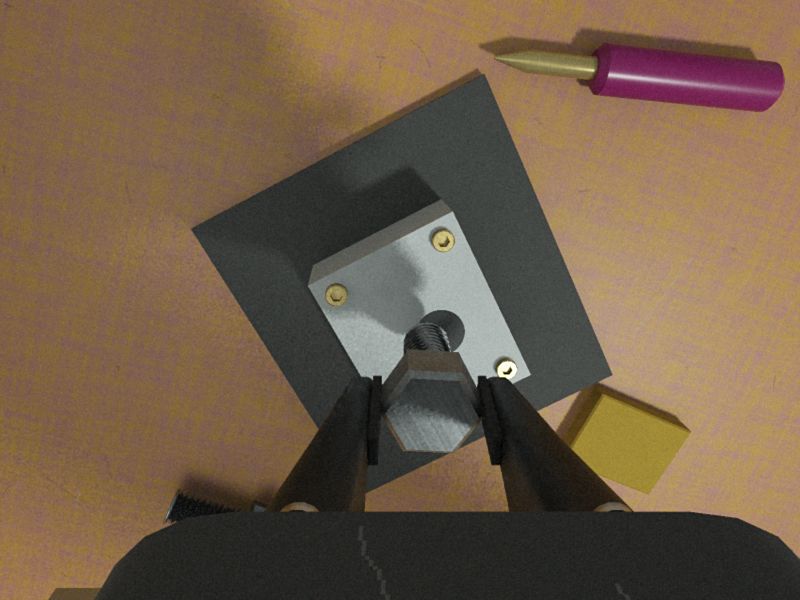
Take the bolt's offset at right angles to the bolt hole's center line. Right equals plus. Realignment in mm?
4.4 mm

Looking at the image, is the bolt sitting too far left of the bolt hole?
Yes

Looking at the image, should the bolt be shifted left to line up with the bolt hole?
No

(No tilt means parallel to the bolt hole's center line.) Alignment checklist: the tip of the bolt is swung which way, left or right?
right

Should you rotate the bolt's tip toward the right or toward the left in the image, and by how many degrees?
Toward the left, 5°

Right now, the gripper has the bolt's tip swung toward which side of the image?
Right

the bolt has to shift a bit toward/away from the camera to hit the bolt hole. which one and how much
away, 2.9 mm

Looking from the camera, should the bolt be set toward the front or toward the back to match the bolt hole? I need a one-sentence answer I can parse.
It should be set toward the back.
